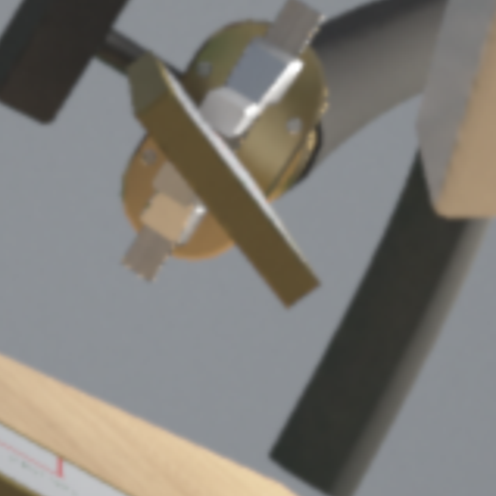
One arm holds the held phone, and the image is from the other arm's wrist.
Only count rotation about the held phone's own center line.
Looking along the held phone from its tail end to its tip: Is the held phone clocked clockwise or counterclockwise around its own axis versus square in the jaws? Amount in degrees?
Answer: 20 degrees counterclockwise
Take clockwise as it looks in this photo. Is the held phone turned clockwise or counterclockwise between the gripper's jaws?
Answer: Clockwise
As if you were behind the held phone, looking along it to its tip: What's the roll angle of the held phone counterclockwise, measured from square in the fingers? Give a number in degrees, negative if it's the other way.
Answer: 20
